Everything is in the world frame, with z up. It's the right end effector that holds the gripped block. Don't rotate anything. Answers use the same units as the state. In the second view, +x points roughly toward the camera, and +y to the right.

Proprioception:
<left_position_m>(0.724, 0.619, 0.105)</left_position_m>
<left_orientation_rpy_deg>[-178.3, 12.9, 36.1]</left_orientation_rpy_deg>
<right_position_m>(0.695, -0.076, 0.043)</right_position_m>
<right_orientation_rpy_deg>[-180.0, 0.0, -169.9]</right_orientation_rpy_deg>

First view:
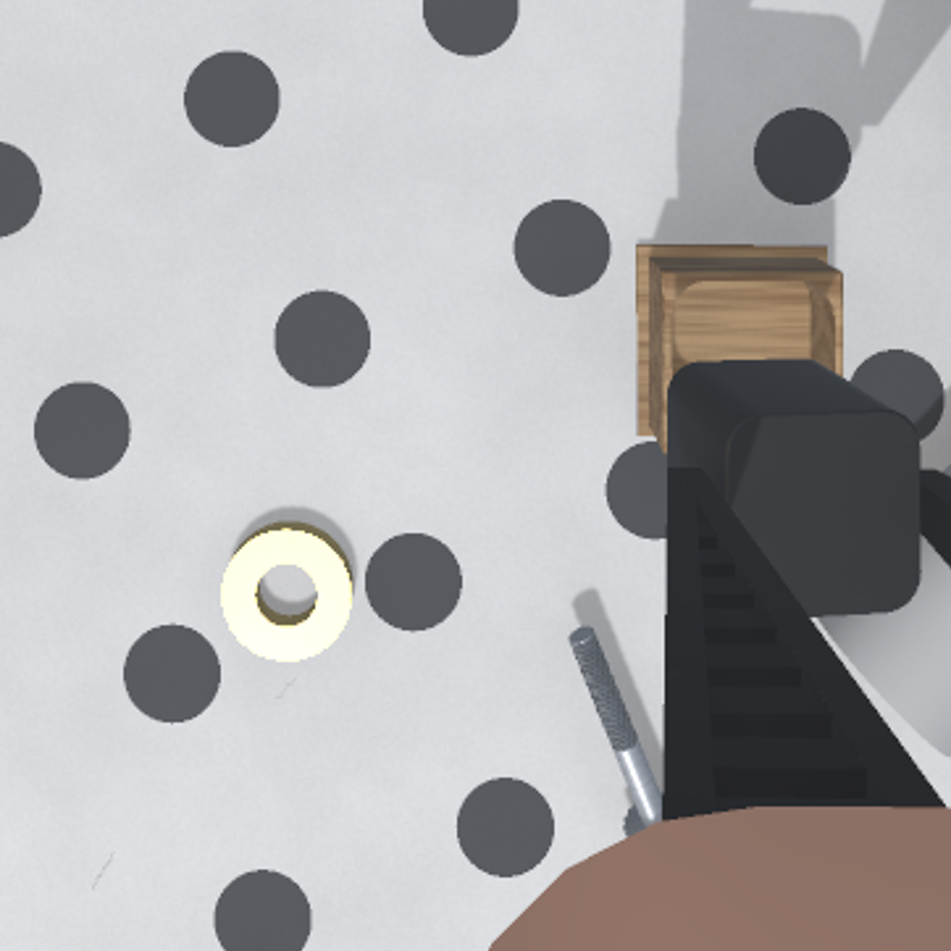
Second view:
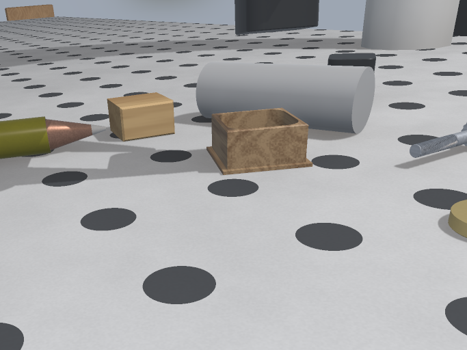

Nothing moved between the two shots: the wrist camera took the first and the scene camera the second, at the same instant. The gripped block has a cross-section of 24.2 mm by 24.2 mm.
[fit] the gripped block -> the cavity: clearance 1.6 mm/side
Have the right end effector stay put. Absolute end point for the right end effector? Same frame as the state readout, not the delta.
(0.695, -0.076, 0.043)
